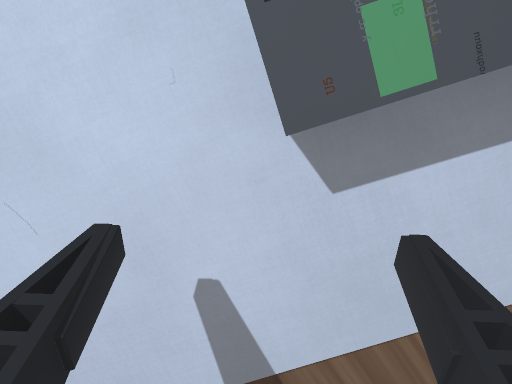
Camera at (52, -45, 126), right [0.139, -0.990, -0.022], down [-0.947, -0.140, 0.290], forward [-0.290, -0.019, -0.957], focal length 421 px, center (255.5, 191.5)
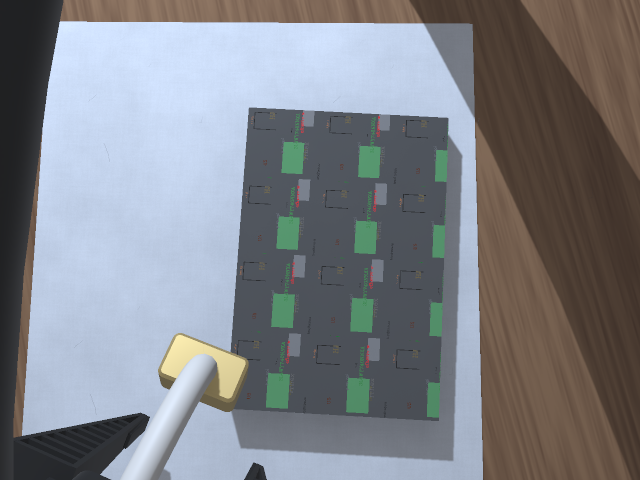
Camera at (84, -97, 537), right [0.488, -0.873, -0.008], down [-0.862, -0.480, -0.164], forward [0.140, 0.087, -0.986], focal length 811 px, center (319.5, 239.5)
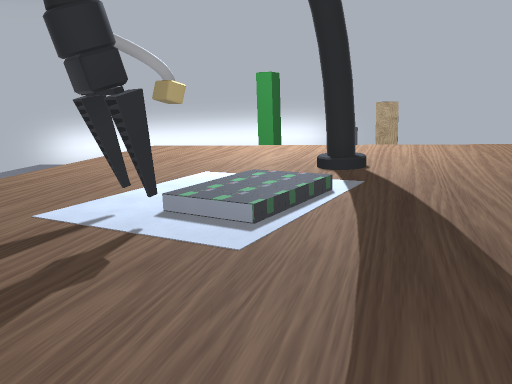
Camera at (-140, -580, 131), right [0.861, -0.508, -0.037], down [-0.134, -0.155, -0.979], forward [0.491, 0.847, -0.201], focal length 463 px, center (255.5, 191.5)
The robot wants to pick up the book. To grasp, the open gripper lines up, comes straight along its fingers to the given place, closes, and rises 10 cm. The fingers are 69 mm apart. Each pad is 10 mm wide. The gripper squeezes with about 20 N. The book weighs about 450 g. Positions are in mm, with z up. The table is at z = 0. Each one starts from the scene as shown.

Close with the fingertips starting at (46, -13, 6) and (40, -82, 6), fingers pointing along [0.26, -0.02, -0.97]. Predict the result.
It slips out as the fingers close.

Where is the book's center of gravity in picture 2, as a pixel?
(340, 261)

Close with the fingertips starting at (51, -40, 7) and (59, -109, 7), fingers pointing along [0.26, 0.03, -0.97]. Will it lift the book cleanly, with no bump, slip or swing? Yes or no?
No
